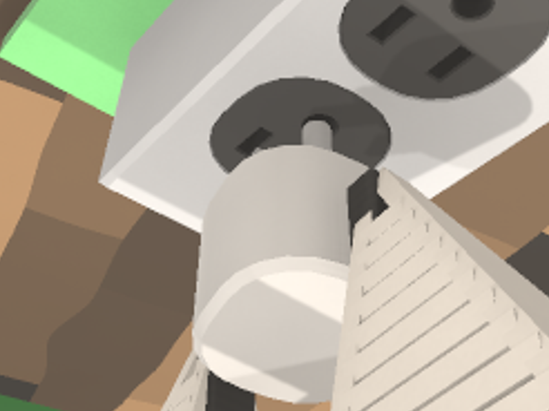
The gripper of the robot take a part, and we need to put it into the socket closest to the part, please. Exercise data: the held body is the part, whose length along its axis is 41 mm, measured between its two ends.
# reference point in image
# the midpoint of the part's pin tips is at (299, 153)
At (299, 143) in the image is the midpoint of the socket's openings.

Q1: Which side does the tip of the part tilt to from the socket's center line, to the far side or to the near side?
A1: far side
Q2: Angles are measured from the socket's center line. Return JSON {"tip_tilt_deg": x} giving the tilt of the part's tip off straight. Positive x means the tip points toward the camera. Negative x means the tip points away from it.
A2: {"tip_tilt_deg": -9}
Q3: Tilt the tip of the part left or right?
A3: Right
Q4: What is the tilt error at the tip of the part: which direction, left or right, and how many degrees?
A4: Left, 3°
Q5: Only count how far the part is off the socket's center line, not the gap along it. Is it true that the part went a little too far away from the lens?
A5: No
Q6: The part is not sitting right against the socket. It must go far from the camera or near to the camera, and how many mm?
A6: Far from the camera, by 7 mm.
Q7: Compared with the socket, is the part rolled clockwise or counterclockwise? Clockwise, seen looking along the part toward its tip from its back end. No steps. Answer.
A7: counterclockwise
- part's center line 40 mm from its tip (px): (302, 339)
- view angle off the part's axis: 40 degrees
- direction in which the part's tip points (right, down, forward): [0.01, -0.67, 0.75]
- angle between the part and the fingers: 0 degrees
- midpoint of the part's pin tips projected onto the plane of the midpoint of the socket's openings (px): (301, 117)
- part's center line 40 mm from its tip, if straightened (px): (284, 363)
